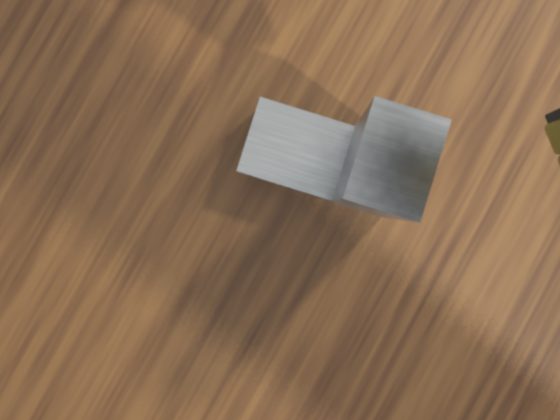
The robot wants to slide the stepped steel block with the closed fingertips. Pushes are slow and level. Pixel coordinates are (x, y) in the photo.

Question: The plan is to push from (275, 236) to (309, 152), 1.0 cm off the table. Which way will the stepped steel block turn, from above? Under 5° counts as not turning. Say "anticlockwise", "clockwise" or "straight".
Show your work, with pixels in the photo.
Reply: In the photo, it goes mostly up.
The center of mass is at (354, 163). Projected to the push's height, it's at (349, 166).
The push's line passes left of the center of mass.
Pushing up, left of the center of mass, turns it clockwise.
Answer: clockwise
